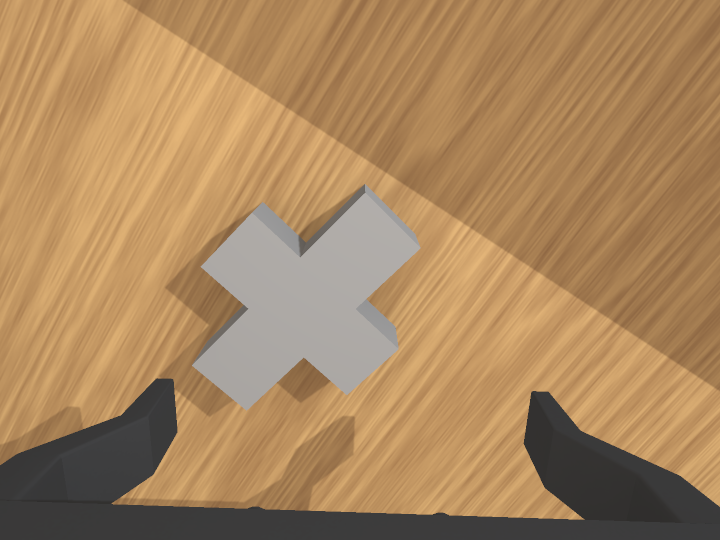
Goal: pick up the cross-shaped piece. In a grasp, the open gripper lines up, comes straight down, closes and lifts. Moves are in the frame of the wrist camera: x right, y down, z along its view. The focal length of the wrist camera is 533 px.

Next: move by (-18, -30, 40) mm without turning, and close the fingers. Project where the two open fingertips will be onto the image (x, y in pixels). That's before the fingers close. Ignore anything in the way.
(163, 298) and (445, 307)

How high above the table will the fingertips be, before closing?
13 mm

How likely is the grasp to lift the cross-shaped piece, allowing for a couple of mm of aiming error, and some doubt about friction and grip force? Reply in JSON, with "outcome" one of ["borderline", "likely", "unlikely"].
{"outcome": "likely"}
